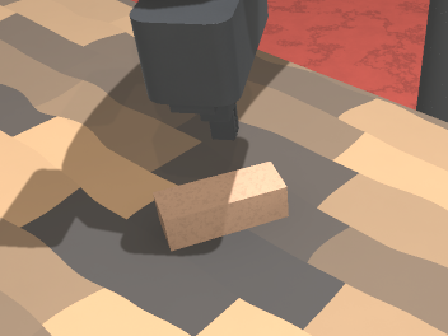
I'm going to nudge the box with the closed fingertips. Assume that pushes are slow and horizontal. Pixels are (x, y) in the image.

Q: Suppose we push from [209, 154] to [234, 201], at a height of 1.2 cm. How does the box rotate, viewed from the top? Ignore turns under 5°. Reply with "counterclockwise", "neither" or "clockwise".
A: clockwise
